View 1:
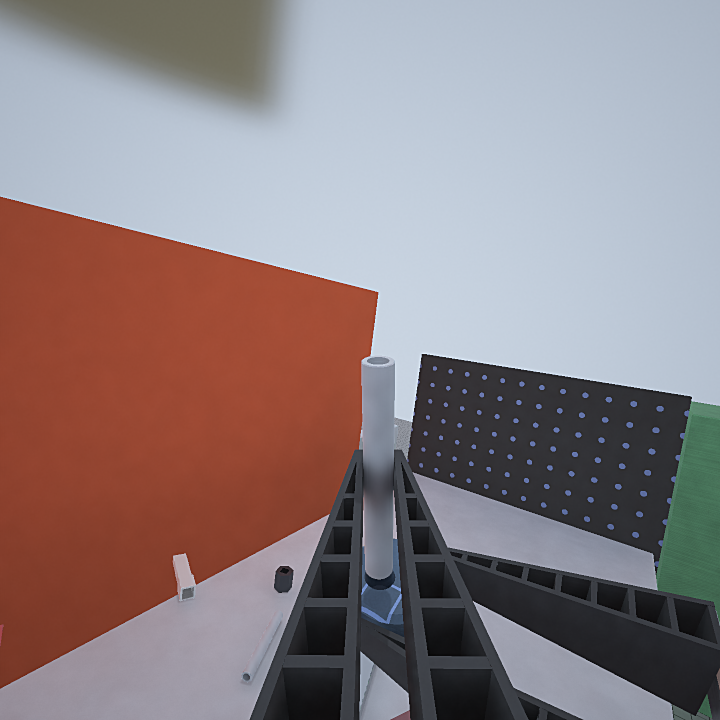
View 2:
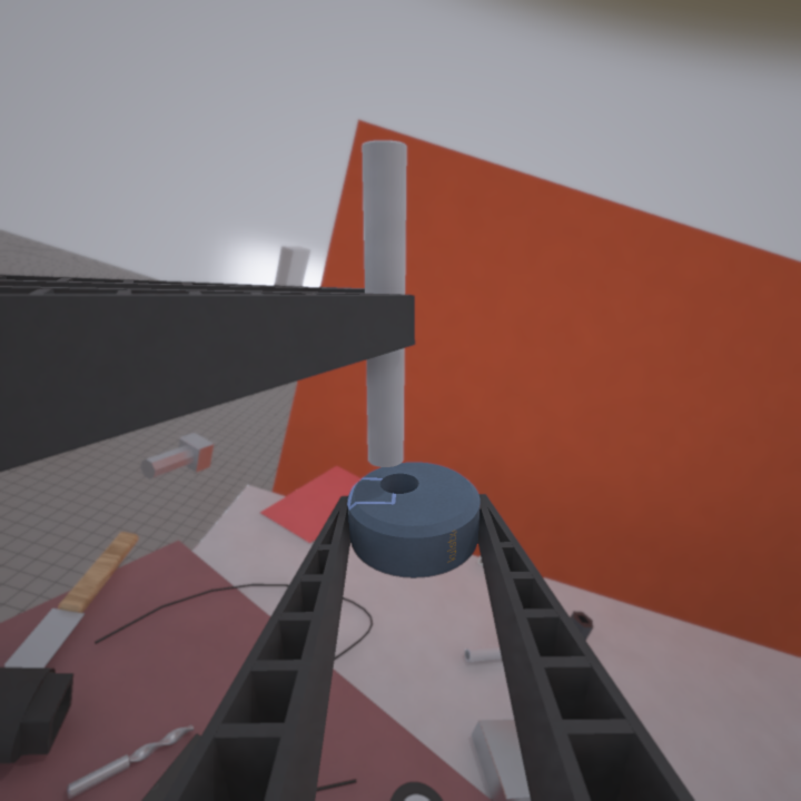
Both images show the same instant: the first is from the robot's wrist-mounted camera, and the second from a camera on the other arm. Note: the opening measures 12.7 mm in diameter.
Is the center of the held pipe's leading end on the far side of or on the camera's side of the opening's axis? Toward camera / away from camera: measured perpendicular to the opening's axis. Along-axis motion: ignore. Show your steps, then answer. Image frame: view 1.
View 1: tip at (378, 567), opening at (379, 576)
View 2: tip at (385, 458), opening at (399, 483)
Let g be the gap along the axis, d the offset away from view 1's camera, and s the offset to the right in view 1
s ≈ -0.4 mm
In view 1 it looks 3.1 mm out along the axis: 0.66 g + 0.76 d = 3.1
In view 2 it looks -4.1 mm across the axis (right is positive): 0.9 d + 0.43 s = -4.1
Solving: g = 9.7 mm, d = -4.4 mm
Final answer: Camera's side

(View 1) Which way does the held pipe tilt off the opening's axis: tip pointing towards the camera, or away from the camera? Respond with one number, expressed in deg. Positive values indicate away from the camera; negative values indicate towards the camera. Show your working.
If it were straight, the held pipe would be seen about 42° from end-on
It's seen about 43° from end-on
Its back end leans 43 - 42 = 1° away from the camera, so its tip points towards the camera
Final answer: -1

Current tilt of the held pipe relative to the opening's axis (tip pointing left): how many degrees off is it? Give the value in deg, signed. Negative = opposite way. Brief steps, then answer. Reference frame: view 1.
Tip at (378, 567)
50 mm back along its center line: (378, 458)
If it were straight, that would be at (378, 460)
The difference has a component of 0.0 px right
At about 2.84 px/mm, that's 0.0 / 2.84 = 0.0 mm
Its back end leans asin(0.0 / 50) = 0° that way
Final answer: 0
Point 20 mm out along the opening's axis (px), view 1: (379, 538)
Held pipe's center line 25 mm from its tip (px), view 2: (385, 382)
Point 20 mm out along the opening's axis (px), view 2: (398, 426)
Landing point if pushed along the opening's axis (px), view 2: (386, 486)
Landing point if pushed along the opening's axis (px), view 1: (378, 585)
